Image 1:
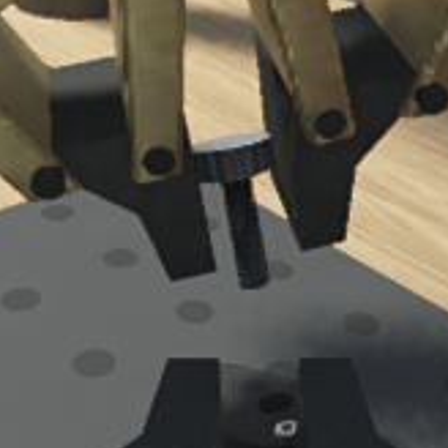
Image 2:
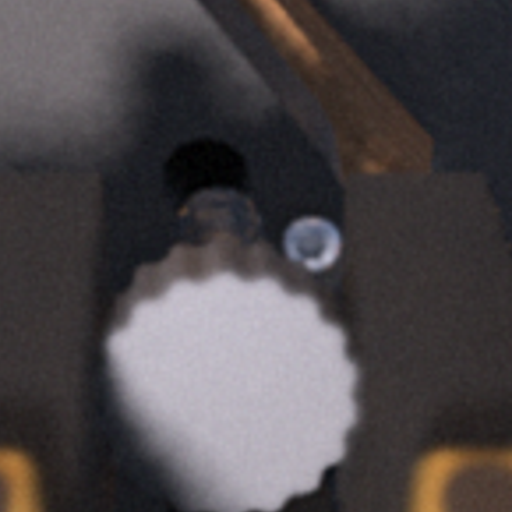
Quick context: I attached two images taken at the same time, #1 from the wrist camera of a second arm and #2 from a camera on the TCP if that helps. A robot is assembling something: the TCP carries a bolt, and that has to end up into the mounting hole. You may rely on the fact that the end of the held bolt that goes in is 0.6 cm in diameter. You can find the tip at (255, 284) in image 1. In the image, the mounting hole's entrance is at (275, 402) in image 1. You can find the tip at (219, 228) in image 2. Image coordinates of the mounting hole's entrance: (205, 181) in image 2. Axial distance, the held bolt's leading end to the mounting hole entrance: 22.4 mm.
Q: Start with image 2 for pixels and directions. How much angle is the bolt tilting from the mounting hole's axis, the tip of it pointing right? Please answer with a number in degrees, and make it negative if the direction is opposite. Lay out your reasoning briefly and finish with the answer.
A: Tip at (219, 228)
20 mm back along its center line: (224, 350)
If it were straight, that would be at (217, 350)
The difference has a component of 7.1 px right
At about 17.42 px/mm, that's 7.1 / 17.42 = 0.4 mm
Its rear end leans asin(0.4 / 20) = 1° that way, so its tip points left
Answer: -1
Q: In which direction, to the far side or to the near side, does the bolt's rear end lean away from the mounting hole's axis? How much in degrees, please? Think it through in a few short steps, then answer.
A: If it were straight, the bolt would be seen about 20° from end-on
It's seen about 20° from end-on
Its rear end leans 20 - 20 = 0°
Answer: 0°
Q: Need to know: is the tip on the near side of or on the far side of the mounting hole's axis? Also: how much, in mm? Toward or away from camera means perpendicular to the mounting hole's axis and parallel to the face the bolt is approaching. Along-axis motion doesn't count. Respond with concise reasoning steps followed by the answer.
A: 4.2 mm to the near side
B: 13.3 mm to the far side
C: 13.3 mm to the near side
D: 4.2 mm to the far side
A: Image 2: tip at (219, 228), mounting hole at (205, 181)
Image 1: tip at (255, 284), mounting hole at (275, 402)
Let g be the gap along the axis, d the offset away from image 2's camera, and s the offset to the right in image 2
s ≈ 1.1 mm
In image 2 it looks 3.2 mm out along the axis: 0.32 g + 0.95 d - 0.01 s = 3.2
In image 1 it looks 21.6 mm out along the axis: 0.87 g - 0.5 d + 0.03 s = 21.6
Solving: g = 22.4 mm, d = -4.2 mm
Answer: A
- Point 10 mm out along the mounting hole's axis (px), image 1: (265, 355)
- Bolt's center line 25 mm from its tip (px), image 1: (230, 148)
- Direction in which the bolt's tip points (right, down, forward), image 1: [0.17, 0.92, 0.36]
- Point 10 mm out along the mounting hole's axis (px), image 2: (204, 224)
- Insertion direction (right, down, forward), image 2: [0.00, -0.23, 0.97]
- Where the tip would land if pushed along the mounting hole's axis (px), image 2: (220, 130)
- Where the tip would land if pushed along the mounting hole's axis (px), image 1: (276, 390)
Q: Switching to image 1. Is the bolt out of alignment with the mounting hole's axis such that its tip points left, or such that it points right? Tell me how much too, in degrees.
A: Left, 1°
